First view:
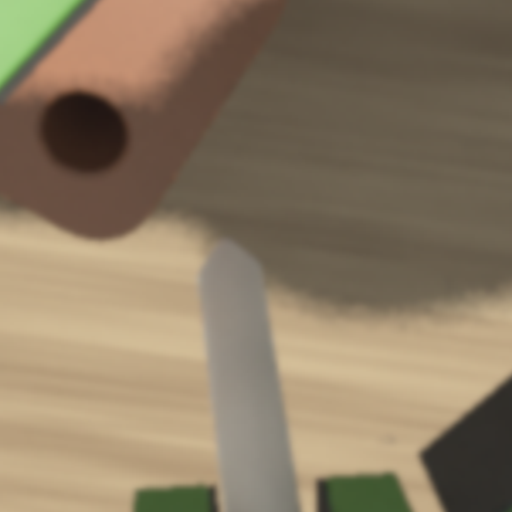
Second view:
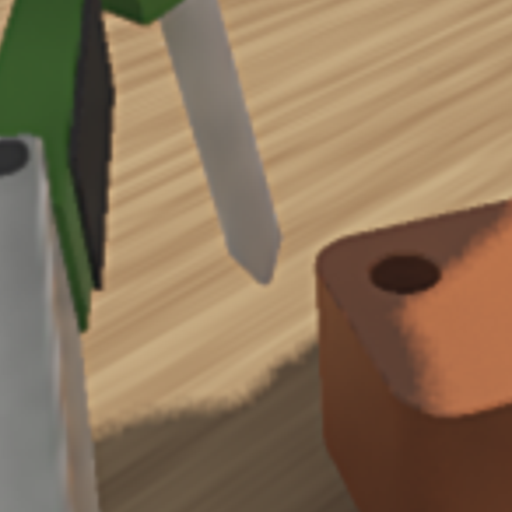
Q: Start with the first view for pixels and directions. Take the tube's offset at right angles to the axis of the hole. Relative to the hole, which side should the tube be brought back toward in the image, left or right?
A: Left

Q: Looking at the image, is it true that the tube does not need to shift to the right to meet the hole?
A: Yes

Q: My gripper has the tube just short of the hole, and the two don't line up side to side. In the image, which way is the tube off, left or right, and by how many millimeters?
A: Right, 20.9 mm

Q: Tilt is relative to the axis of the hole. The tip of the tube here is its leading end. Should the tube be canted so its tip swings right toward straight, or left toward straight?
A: Right

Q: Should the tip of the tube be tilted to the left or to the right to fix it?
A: The tip should be tilted to the right.

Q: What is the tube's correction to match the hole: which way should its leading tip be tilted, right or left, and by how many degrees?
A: Right, 11 degrees

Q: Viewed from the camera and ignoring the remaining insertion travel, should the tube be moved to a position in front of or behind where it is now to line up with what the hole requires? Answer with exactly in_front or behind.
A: in_front

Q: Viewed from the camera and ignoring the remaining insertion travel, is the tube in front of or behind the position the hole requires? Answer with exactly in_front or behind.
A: behind

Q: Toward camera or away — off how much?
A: 7.1 mm away from the camera.
